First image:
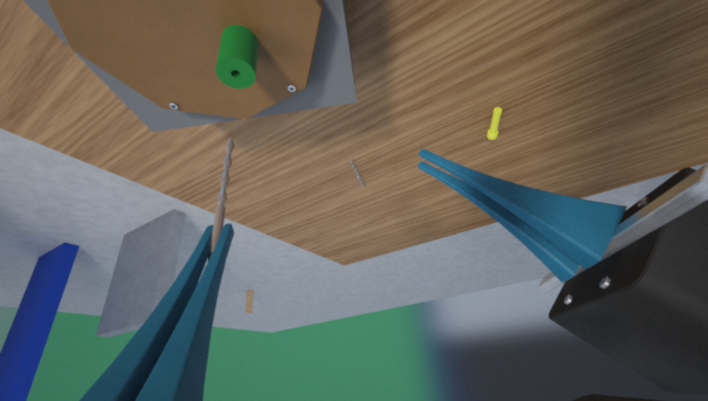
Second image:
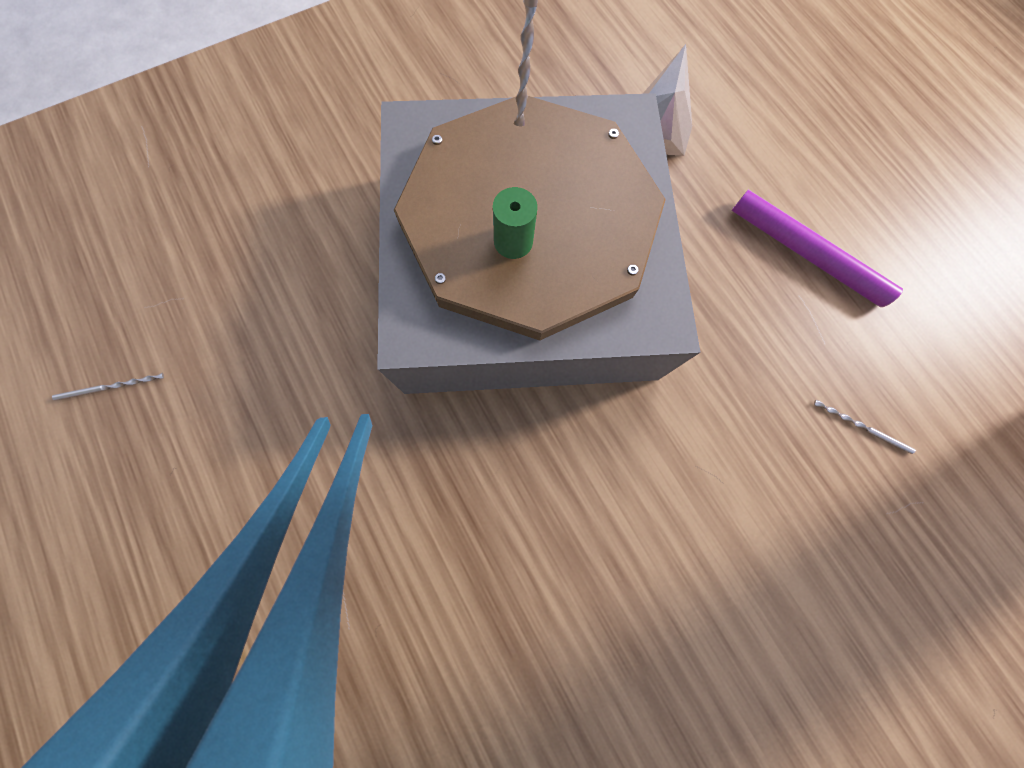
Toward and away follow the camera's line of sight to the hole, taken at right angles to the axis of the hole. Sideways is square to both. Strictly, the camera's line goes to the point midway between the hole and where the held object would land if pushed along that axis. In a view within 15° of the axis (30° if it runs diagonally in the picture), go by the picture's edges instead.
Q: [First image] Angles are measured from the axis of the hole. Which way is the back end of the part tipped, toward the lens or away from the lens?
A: Toward the lens

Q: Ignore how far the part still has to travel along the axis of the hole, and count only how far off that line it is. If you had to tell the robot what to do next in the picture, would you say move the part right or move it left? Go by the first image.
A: I'd say move it left.

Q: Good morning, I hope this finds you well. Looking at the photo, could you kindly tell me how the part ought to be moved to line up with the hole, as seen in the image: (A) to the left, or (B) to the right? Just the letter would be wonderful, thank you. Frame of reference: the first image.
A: A
